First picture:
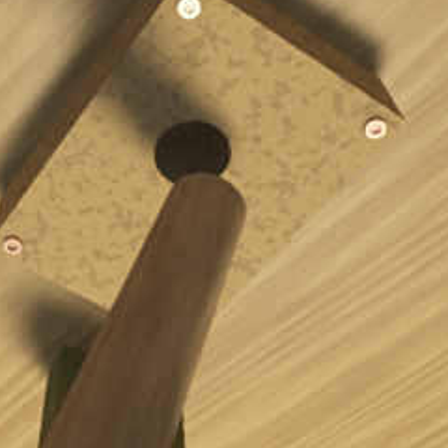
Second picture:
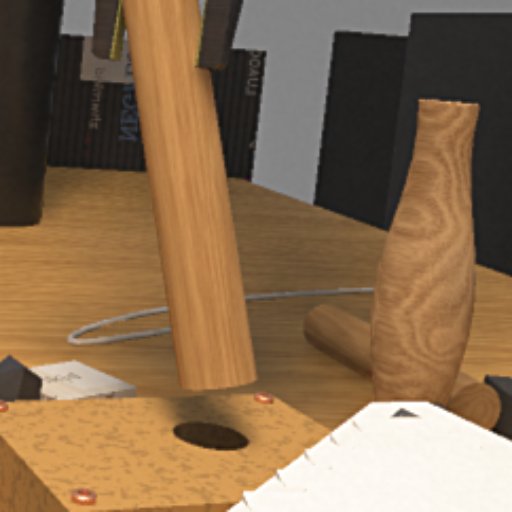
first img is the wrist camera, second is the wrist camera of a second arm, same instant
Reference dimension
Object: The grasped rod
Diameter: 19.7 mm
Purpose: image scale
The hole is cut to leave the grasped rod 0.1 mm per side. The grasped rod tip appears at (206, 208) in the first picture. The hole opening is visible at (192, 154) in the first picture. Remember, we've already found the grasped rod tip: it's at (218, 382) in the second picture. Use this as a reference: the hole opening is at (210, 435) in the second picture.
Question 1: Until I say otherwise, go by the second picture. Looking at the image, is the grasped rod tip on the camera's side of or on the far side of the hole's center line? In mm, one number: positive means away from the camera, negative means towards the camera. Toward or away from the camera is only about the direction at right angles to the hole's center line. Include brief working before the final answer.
The second picture: tip at (218, 382), hole at (210, 435)
The first picture: tip at (206, 208), hole at (192, 154)
Let g be the gap along the axis, d the offset away from the second picture's camera, and s the offset to the right in the second picture
s ≈ 0.4 mm
In the second picture it looks 13.6 mm out along the axis: 0.94 g + 0.33 d = 13.6
In the first picture it looks 13.3 mm out along the axis: 0.51 g - 0.82 d - 0.24 s = 13.3
Solving: g = 16.6 mm, d = -6.0 mm
=> -6.0

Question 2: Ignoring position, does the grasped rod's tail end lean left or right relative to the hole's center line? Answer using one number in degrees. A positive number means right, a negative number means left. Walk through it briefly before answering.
Tip at (218, 382)
50 mm back along its center line: (188, 189)
If it were straight, that would be at (239, 190)
The difference has a component of 51.3 px left
At about 4.0 px/mm, that's 51.3 / 4.0 = 12.8 mm
Its tail end leans asin(12.8 / 50) = 15° that way, so its tip points right
=> -15

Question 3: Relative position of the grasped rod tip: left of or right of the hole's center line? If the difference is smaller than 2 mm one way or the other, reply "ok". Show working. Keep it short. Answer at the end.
Tip at (218, 382), hole at (210, 435)
Gap along the axis ≈ 16.5 mm
Pushed straight in, it lands at (211, 444)
Its miss has a component of 1.6 px right
Scale that way ≈ 3.95 px/mm
Offset = 1.6 / 3.95 = 0.4 mm
=> ok

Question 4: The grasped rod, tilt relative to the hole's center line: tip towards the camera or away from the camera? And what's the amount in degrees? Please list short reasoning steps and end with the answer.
If it were straight, the grasped rod would be seen about 73° from end-on
It's seen about 81° from end-on
Its tail end leans 81 - 73 = 8° away from the camera, so its tip points towards the camera
=> towards, 8°
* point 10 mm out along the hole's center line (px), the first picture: (194, 175)
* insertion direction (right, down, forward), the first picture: [0.03, -0.52, 0.85]
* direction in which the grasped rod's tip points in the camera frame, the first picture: [0.32, -0.49, 0.81]
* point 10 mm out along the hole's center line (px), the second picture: (214, 399)
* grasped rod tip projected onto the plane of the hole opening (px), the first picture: (202, 172)
